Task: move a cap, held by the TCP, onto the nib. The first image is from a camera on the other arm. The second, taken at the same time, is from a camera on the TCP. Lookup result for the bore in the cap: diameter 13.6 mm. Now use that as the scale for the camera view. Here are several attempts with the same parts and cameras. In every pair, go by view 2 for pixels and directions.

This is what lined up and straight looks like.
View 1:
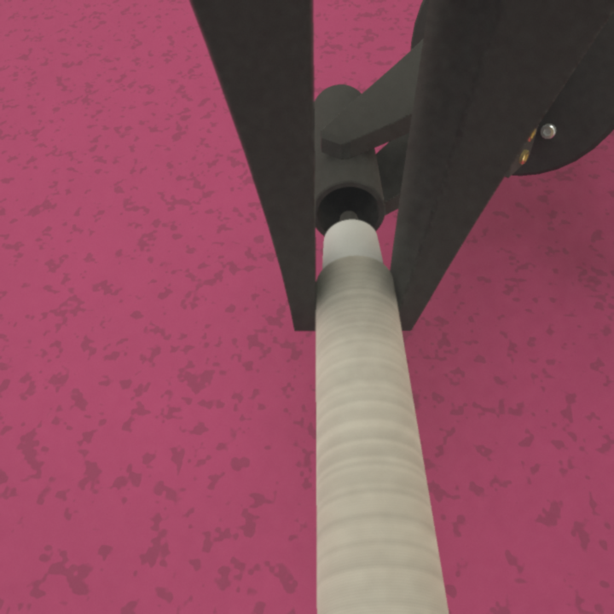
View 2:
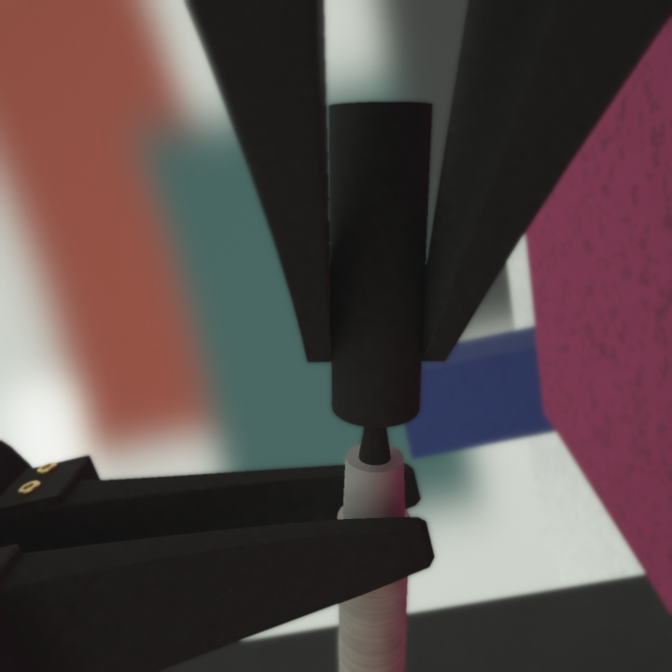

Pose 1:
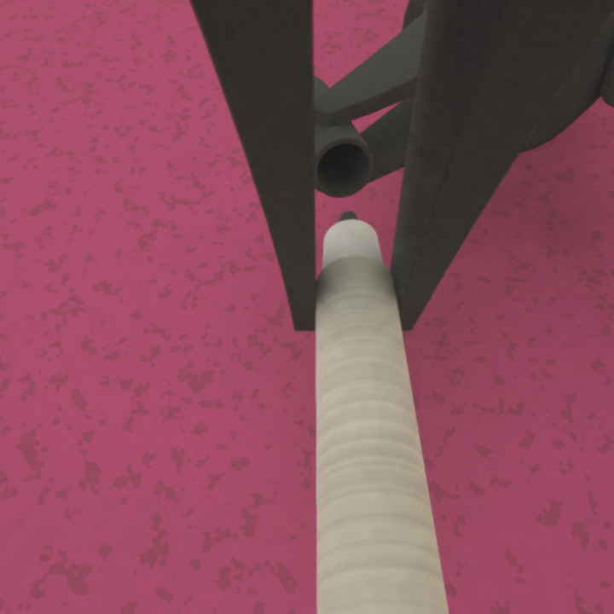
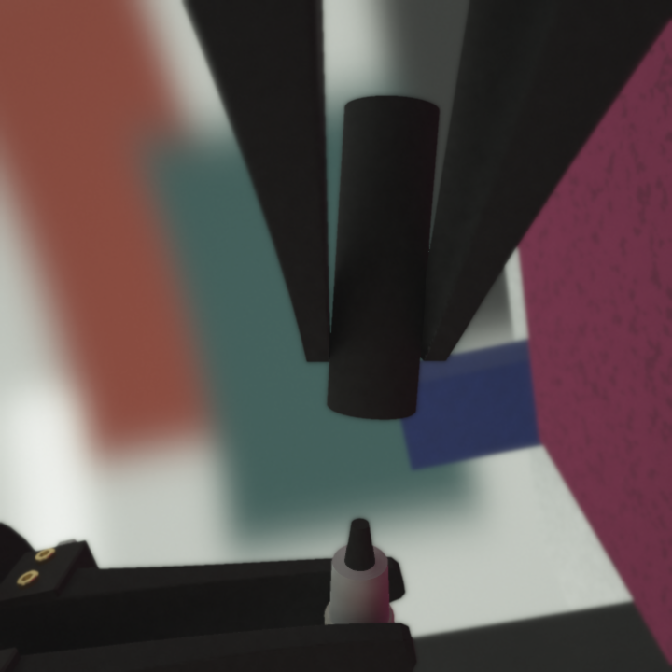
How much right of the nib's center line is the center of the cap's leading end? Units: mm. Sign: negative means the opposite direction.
2

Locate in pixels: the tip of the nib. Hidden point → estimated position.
(360, 523)

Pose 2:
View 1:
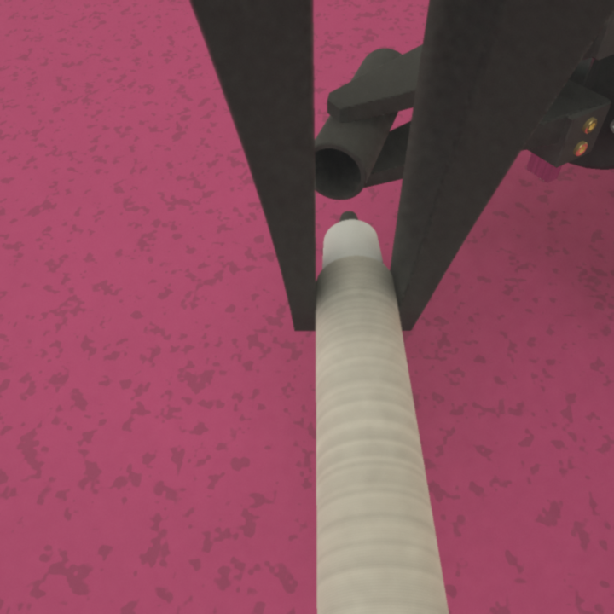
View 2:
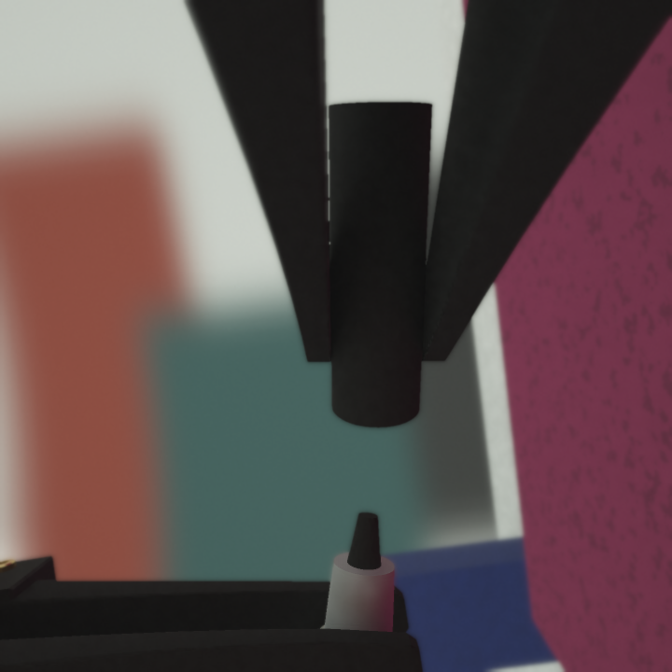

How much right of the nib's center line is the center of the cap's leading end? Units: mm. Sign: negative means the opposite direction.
0

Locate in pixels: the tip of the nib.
(368, 515)

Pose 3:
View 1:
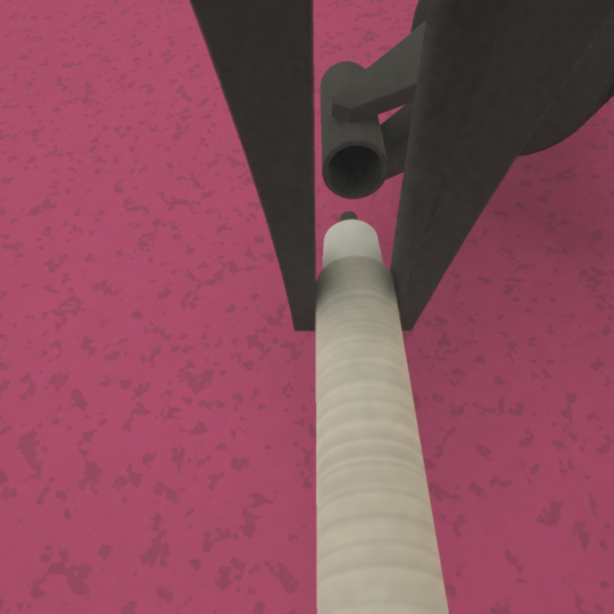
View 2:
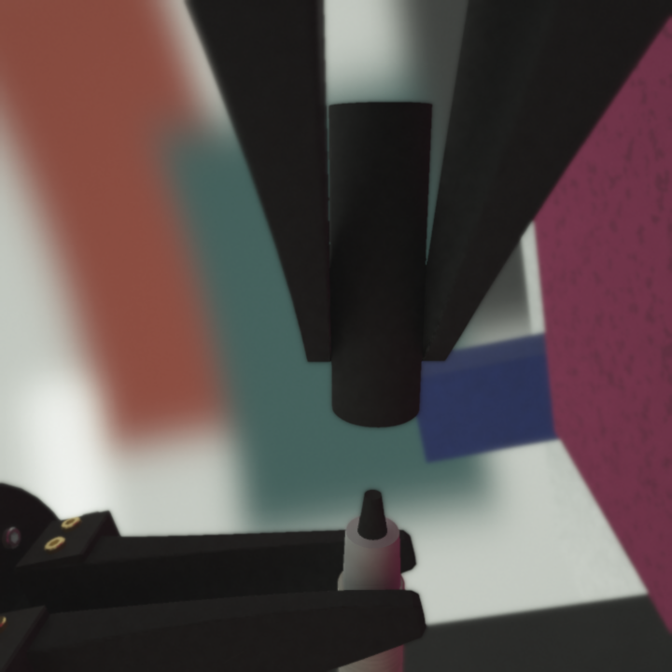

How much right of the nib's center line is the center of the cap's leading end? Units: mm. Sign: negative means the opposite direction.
0

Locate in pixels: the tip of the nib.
(372, 494)

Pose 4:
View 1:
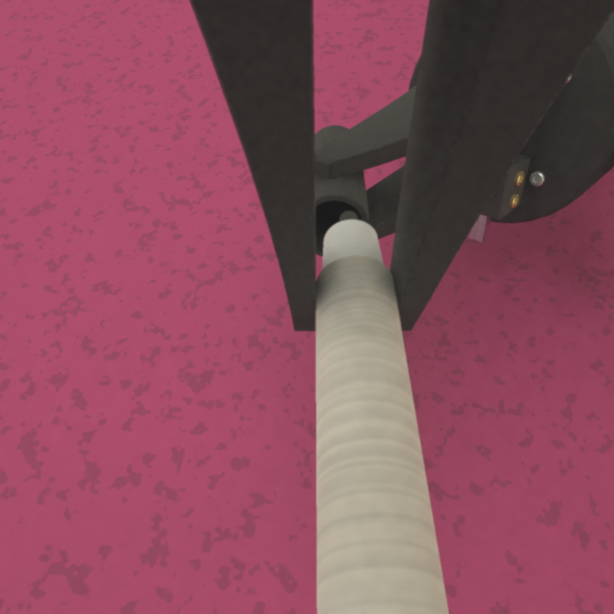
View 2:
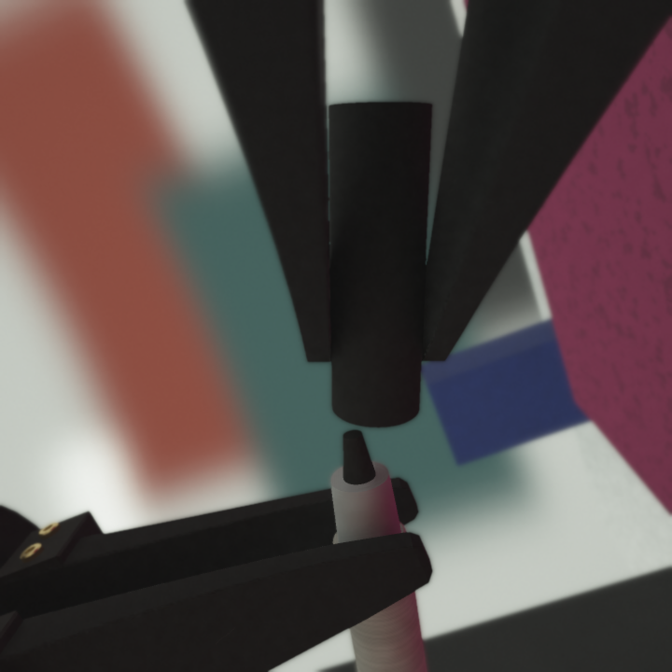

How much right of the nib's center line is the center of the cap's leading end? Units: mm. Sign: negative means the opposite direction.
5

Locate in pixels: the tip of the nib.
(352, 434)

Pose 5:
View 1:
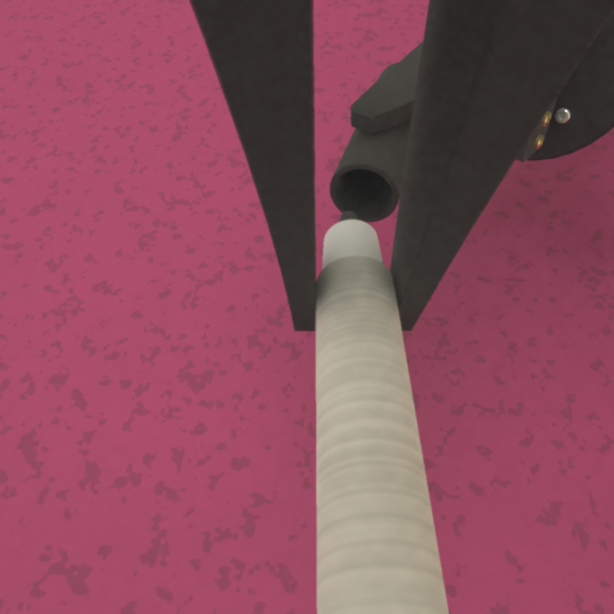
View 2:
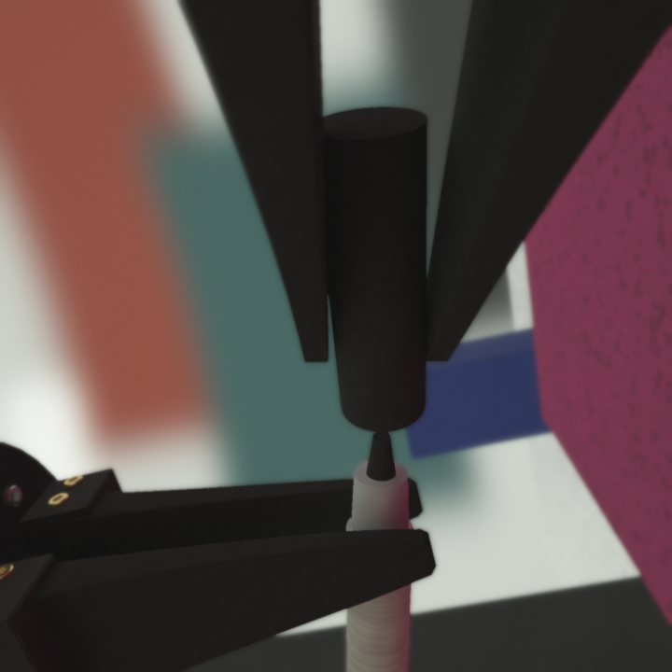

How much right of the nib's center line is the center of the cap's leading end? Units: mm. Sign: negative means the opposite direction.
0

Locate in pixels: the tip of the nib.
(381, 435)
